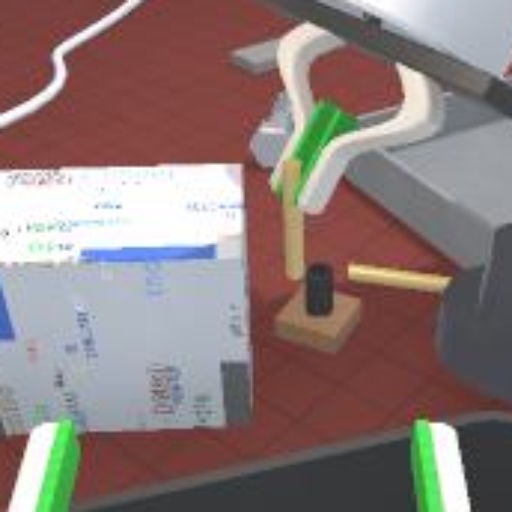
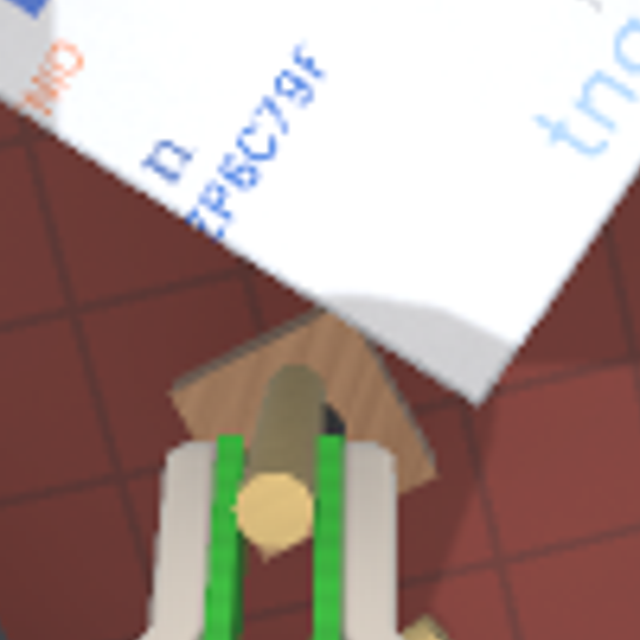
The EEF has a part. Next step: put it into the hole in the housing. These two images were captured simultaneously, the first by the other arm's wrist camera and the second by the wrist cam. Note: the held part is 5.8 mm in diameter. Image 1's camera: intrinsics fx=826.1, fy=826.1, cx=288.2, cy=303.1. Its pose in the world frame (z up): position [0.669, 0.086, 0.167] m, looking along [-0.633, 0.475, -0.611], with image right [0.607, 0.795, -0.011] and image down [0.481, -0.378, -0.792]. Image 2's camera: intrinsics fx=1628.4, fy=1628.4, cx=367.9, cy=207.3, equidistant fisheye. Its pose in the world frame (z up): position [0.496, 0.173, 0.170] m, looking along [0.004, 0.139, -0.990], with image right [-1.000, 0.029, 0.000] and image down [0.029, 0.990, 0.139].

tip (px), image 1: (295, 273)
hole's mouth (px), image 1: (319, 269)
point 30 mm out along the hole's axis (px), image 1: (320, 186)
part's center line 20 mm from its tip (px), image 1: (293, 218)
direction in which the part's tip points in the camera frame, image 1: [0.03, 0.78, 0.62]
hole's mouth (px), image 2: (297, 479)
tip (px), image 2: (295, 392)
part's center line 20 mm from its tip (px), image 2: (285, 446)
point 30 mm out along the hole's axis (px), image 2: (282, 590)
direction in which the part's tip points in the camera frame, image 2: [0.00, -0.11, 0.99]
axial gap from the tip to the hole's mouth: 2.4 mm
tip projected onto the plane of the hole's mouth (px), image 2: (296, 386)
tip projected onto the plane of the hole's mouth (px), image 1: (295, 280)

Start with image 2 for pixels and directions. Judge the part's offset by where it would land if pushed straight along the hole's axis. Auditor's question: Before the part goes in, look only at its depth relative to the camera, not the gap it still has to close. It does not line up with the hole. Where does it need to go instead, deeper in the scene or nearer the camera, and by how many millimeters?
Deeper in the scene, 9.4 mm

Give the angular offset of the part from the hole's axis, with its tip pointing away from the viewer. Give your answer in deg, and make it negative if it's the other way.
2
